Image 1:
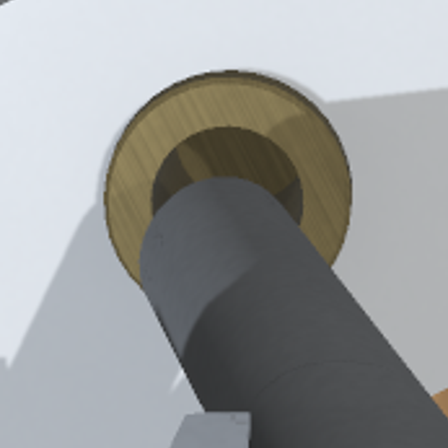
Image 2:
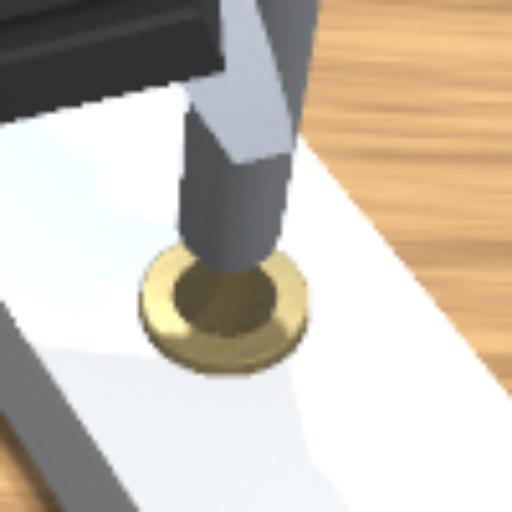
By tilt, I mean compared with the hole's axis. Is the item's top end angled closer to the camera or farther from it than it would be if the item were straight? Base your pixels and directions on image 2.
It's angled closer to the camera.
